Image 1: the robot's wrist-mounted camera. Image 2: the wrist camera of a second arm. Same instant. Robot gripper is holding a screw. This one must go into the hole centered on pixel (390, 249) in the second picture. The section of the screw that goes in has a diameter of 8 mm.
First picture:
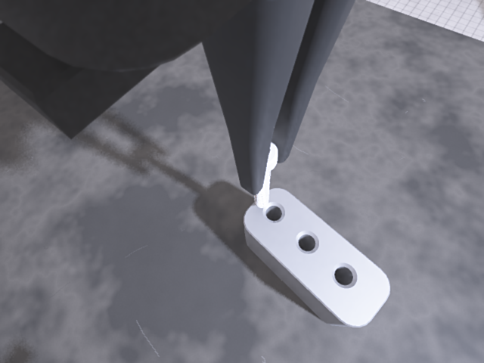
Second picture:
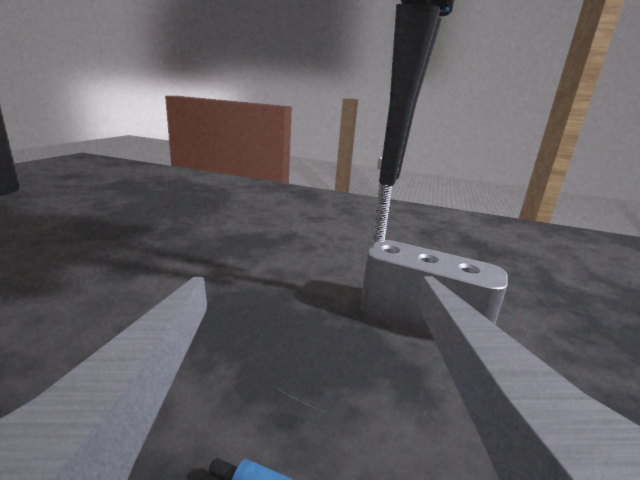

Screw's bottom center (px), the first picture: (261, 201)
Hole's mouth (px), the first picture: (273, 212)
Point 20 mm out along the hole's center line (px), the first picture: (276, 198)
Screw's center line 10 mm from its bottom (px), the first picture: (261, 194)
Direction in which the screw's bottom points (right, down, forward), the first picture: [0.07, 0.44, 0.89]
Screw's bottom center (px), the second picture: (378, 239)
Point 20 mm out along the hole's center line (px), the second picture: (395, 219)
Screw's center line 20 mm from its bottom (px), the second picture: (382, 210)
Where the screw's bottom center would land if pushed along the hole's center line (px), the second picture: (377, 247)
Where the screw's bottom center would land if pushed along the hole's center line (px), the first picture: (261, 204)

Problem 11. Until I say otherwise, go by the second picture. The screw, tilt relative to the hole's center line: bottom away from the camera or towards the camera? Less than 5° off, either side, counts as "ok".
ok

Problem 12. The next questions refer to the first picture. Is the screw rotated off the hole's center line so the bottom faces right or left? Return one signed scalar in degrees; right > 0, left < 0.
0.8
